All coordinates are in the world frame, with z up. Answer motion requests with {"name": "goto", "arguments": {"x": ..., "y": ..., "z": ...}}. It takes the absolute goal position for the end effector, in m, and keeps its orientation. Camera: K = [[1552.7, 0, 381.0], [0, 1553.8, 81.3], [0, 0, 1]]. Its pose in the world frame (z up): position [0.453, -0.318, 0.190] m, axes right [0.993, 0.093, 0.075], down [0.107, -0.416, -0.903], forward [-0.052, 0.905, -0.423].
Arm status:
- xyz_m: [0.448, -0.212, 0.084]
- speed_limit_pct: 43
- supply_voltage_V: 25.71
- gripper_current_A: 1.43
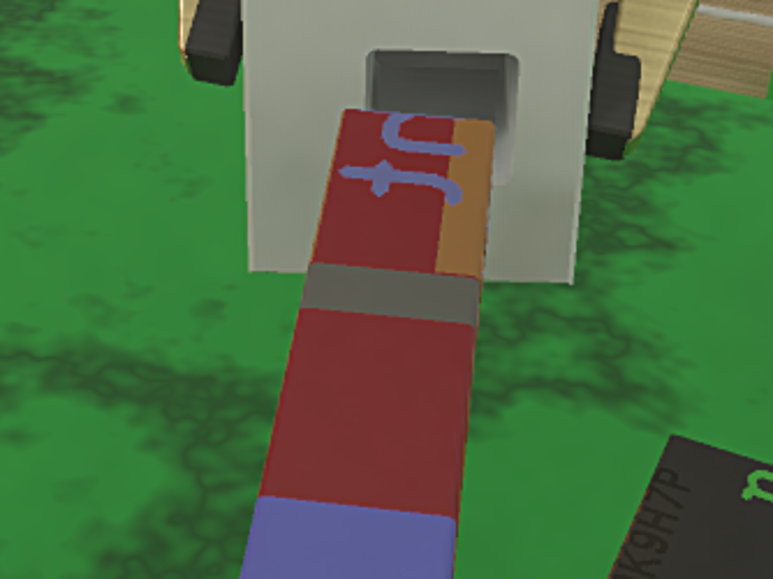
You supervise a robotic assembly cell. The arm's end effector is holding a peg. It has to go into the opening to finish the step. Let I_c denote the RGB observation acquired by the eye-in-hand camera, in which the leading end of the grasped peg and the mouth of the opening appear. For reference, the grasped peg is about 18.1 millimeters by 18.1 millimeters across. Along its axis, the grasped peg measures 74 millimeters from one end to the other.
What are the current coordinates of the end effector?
[0.448, -0.212, 0.084]
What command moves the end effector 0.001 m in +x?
{"name": "goto", "arguments": {"x": 0.449, "y": -0.212, "z": 0.084}}
